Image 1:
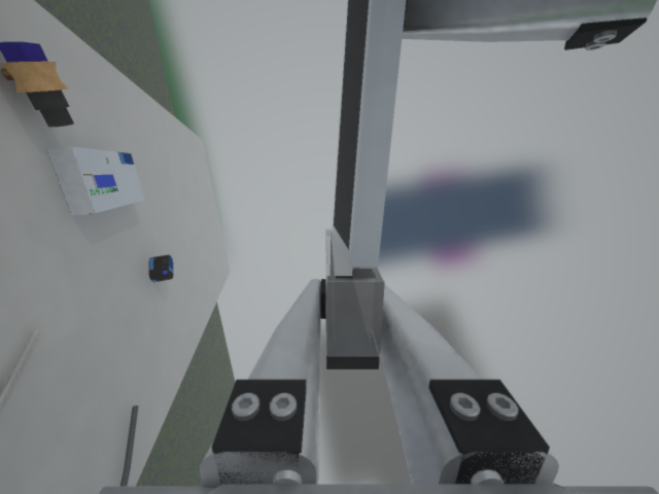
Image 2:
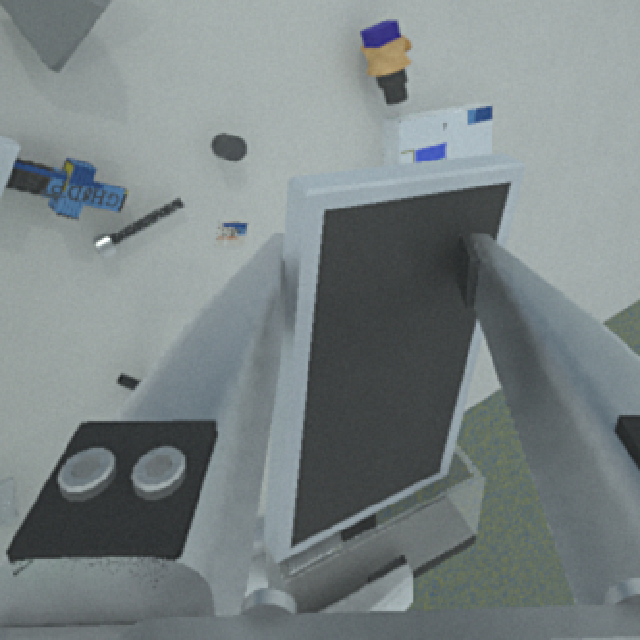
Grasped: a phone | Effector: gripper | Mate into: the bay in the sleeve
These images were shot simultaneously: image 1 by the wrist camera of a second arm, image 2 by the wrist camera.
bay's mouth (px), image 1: [346, 247]
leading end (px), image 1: [348, 246]
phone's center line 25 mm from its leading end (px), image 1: [353, 189]
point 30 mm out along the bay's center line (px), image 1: [348, 182]
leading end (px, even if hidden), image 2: [362, 504]
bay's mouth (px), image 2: [380, 500]
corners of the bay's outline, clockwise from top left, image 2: [275, 529], [451, 446], [474, 475], [289, 569]
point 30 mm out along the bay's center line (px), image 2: [383, 436]
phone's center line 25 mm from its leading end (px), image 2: [371, 452]
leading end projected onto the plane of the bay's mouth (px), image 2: [362, 510]
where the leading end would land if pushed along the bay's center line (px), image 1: [348, 252]
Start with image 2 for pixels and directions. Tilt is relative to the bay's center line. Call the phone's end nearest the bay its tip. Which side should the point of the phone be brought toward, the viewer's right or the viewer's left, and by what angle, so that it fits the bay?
The viewer's right, 5.3°
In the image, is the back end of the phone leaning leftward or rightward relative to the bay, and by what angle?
Rightward, 5.3°
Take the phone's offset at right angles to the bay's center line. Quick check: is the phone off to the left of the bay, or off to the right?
It's off to the left.
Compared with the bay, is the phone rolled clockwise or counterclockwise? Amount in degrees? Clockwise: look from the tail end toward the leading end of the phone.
3.2° counterclockwise
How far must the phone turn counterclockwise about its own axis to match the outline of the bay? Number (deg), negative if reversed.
-3.2
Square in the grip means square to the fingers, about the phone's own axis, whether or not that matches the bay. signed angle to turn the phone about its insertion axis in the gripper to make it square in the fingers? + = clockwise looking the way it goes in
+28.9°
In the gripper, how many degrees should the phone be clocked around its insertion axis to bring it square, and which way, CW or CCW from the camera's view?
28.9° CW
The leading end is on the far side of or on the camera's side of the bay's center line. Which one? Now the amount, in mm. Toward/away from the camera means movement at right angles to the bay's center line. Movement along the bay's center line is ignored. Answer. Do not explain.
4 mm to the camera's side
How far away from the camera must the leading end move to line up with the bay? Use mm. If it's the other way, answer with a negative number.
4
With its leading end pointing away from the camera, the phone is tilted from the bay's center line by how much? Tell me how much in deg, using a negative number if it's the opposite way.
0.8
